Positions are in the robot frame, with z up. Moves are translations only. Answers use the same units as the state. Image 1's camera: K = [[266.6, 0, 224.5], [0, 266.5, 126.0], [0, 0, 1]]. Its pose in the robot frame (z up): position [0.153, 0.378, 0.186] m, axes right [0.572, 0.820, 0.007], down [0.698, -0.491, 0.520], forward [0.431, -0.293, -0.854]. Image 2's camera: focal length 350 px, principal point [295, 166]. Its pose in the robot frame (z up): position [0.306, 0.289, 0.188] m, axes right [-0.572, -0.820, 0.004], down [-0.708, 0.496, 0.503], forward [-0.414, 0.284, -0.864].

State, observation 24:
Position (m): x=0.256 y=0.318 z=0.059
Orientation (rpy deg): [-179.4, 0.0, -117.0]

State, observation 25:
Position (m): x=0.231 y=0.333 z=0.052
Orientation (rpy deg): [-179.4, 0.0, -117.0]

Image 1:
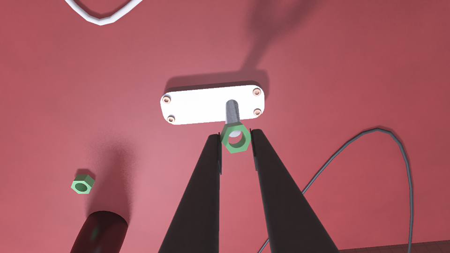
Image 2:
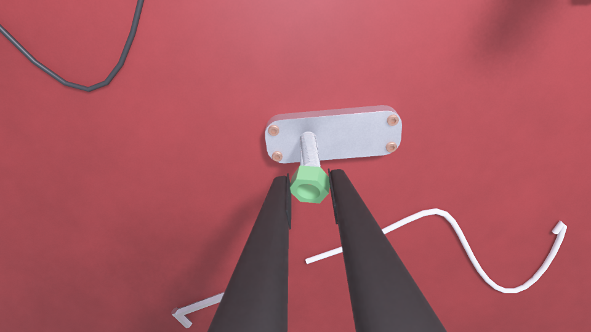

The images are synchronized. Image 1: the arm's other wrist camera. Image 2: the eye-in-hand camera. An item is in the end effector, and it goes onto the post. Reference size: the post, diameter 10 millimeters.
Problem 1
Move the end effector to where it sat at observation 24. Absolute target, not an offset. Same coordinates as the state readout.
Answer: x=0.256 y=0.318 z=0.059
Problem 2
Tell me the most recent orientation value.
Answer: [-179.4, 0.0, -117.0]
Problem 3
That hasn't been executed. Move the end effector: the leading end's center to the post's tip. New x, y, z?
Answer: x=0.231 y=0.333 z=0.047
